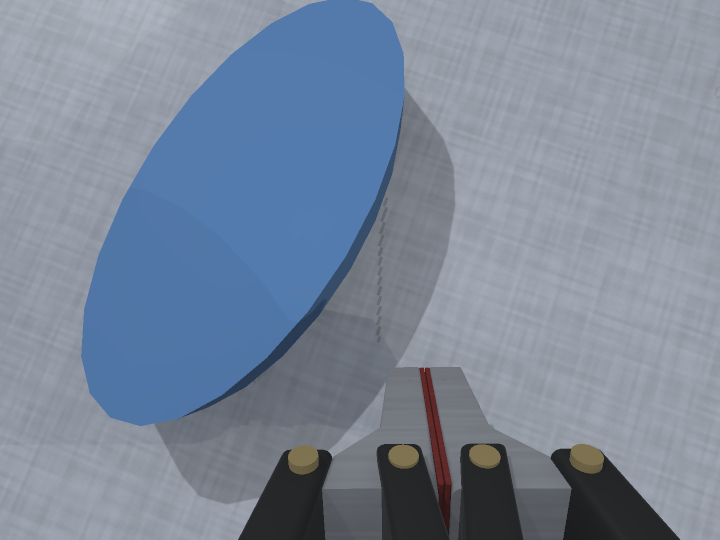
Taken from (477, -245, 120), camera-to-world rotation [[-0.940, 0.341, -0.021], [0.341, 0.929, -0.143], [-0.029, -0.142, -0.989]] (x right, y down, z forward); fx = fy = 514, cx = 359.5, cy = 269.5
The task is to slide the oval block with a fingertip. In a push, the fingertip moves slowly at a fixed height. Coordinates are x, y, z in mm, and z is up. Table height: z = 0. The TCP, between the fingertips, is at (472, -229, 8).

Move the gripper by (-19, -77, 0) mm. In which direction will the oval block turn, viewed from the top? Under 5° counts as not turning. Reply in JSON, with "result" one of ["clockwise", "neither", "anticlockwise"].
{"result": "anticlockwise"}
